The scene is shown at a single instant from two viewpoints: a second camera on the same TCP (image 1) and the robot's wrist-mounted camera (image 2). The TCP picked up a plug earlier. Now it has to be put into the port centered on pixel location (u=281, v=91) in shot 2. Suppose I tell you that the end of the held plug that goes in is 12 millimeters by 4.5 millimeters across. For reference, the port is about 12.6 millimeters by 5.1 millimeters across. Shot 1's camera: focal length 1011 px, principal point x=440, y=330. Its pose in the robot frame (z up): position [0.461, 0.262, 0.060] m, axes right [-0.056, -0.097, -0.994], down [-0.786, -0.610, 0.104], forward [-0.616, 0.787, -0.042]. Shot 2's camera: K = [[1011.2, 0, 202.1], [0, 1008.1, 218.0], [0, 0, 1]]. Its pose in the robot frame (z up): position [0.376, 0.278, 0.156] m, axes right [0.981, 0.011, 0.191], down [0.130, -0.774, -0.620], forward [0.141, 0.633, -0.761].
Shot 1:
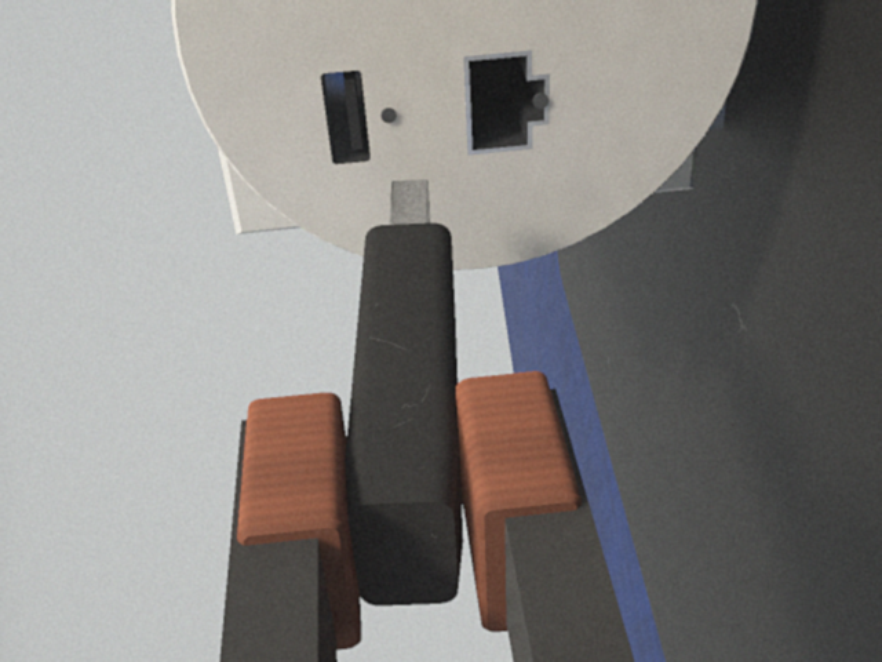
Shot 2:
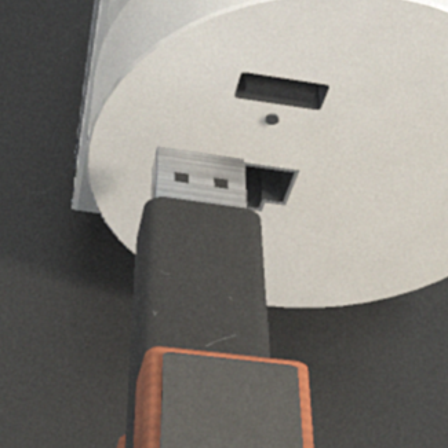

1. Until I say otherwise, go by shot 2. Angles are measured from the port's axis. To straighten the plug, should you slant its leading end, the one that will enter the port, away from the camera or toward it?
toward
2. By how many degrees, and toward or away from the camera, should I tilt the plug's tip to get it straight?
5 degrees, toward the camera.
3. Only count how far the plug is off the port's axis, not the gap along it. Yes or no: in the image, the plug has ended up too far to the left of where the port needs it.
Yes
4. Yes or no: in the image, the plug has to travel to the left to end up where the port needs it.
No
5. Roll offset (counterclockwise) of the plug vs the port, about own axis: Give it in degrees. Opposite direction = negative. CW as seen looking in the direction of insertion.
0
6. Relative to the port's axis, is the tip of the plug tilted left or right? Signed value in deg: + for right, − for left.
-1
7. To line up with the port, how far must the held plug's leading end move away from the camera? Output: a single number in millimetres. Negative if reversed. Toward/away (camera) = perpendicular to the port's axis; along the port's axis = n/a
-4.4
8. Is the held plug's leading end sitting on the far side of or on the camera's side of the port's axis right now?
far side
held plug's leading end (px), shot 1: x=412, y=221
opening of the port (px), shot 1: x=346, y=118
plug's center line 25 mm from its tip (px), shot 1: x=409, y=346
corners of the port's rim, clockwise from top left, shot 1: x=319, y=73, x=361, y=69, x=371, y=161, x=332, y=164
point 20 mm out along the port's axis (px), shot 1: x=350, y=199
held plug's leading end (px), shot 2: x=197, y=163
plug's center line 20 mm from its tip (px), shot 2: x=198, y=274
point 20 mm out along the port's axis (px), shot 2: x=287, y=201
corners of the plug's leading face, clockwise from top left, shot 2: x=157, y=144, x=244, y=157, x=237, y=181, x=151, y=169
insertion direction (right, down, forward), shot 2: [0.01, -0.77, 0.63]
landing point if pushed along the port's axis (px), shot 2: x=198, y=115
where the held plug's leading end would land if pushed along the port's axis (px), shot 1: x=407, y=184
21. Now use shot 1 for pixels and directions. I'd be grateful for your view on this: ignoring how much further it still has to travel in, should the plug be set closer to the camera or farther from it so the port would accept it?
closer
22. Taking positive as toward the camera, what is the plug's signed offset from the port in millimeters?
-10.3 mm
